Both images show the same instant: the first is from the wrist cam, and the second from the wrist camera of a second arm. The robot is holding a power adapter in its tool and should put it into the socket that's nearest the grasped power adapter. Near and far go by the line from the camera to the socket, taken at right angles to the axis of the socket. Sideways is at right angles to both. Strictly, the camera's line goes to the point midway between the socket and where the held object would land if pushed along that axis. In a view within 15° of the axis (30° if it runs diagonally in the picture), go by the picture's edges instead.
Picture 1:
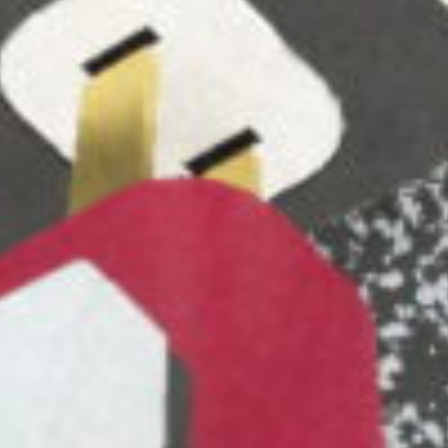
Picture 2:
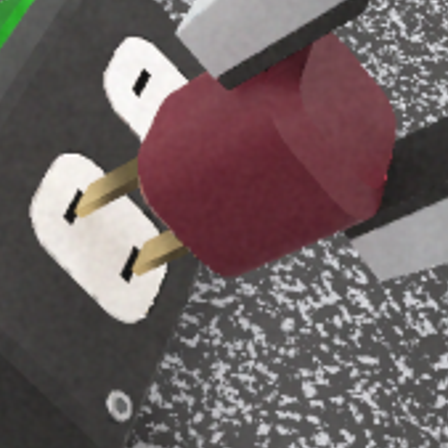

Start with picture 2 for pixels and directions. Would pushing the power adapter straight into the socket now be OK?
Yes. It's lined up and straight, so slide it straight in.
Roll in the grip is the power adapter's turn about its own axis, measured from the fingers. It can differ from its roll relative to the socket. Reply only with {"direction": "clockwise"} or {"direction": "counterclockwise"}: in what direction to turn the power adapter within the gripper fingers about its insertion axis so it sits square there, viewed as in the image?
{"direction": "clockwise"}
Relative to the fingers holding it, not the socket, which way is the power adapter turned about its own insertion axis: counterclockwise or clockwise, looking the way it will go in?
Counterclockwise
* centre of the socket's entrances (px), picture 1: (172, 103)
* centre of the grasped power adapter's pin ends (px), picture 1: (172, 120)
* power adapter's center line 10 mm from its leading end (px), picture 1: (169, 218)
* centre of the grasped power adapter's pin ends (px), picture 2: (112, 231)
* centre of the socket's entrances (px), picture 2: (103, 235)
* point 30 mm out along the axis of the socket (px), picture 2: (251, 159)
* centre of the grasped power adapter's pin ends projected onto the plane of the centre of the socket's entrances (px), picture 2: (103, 235)
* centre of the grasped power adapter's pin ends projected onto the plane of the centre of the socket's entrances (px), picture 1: (172, 103)
